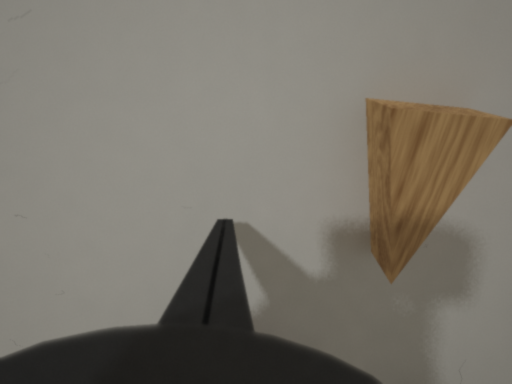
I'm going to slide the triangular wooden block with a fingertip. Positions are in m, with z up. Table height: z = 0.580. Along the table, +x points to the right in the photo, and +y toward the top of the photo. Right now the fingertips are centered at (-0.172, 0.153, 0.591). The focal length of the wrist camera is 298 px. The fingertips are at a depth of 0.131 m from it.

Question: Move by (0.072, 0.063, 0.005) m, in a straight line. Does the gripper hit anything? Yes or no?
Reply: Yes

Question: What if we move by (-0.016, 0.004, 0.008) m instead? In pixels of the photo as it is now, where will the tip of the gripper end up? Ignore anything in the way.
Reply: (184, 228)

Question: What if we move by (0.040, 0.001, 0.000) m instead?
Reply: (317, 221)

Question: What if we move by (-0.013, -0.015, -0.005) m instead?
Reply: (199, 246)

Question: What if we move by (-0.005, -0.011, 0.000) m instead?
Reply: (215, 245)
